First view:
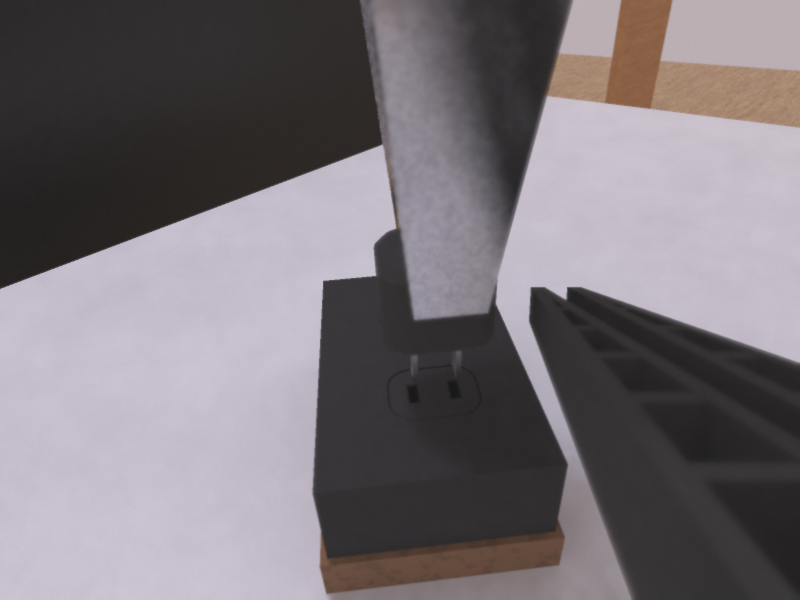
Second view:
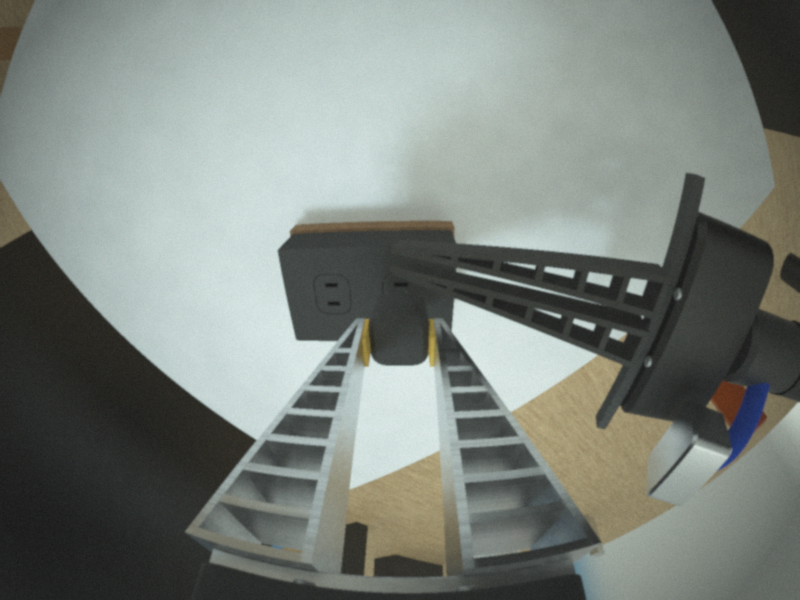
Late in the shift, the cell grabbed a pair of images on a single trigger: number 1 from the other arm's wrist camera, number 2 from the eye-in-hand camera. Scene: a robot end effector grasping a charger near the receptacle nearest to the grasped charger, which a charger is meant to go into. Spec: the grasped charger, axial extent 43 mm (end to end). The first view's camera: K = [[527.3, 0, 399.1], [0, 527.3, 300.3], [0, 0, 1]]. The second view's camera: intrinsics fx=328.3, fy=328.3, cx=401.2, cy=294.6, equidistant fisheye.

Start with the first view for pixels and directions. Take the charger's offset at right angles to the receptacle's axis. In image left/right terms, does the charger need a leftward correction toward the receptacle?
Yes
